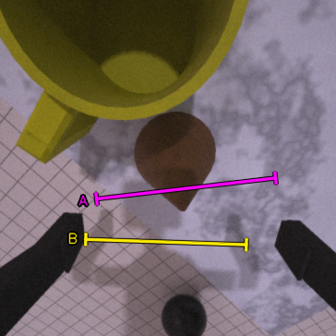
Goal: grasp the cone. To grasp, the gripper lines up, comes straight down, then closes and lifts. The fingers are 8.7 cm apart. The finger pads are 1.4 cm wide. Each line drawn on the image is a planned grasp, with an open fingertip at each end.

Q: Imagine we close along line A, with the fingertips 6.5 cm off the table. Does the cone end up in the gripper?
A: Yes
